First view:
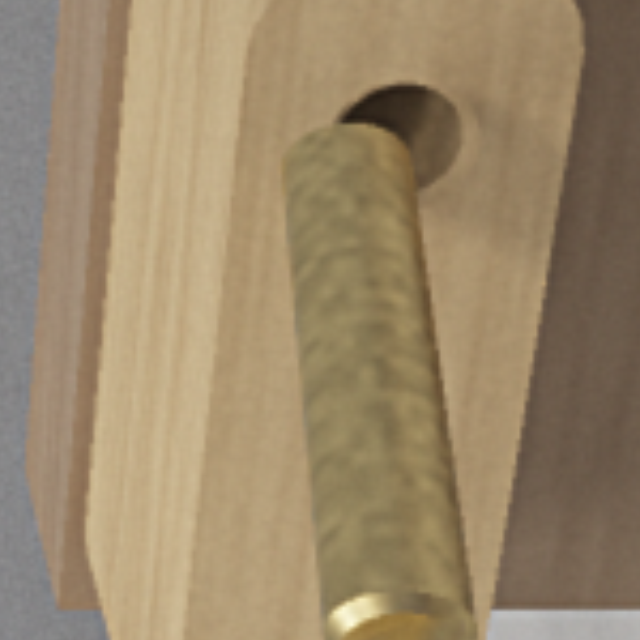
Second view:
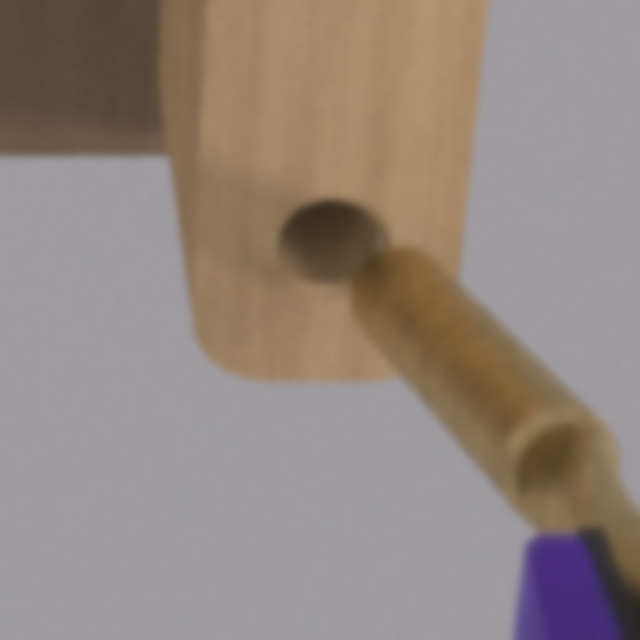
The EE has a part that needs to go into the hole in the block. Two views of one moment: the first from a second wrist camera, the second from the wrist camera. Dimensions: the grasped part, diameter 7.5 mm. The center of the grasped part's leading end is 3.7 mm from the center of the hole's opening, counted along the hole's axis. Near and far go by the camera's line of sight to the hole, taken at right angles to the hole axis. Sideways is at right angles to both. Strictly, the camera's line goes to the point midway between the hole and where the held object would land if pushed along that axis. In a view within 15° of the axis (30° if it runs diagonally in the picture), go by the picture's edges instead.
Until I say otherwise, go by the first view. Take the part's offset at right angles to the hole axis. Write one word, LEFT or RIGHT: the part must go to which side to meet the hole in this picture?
RIGHT

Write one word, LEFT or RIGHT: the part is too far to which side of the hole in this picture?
LEFT

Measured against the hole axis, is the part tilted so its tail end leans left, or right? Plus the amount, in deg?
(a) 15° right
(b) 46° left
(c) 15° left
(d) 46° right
c

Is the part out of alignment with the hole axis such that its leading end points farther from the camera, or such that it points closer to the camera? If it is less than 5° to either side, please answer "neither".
Closer

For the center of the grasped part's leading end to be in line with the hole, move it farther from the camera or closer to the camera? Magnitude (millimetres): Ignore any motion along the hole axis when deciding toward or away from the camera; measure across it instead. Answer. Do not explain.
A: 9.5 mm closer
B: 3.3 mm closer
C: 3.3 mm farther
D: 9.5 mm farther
C

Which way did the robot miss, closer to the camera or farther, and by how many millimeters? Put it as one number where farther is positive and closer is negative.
-3.3 mm

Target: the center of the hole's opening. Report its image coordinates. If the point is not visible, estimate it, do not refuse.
[402, 146]

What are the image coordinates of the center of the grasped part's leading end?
[344, 158]

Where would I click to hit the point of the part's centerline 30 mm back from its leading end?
[395, 591]

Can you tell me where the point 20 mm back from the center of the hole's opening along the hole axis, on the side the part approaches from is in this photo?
[502, 324]

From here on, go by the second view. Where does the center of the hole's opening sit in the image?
[329, 248]

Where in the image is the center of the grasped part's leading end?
[396, 292]

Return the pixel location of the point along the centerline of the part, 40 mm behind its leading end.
[609, 519]

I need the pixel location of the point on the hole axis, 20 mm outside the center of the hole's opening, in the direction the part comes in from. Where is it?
[372, 427]

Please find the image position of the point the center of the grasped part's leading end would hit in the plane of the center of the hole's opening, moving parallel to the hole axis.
[388, 262]

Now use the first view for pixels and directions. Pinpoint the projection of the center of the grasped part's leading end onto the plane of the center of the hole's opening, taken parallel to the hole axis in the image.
[329, 128]
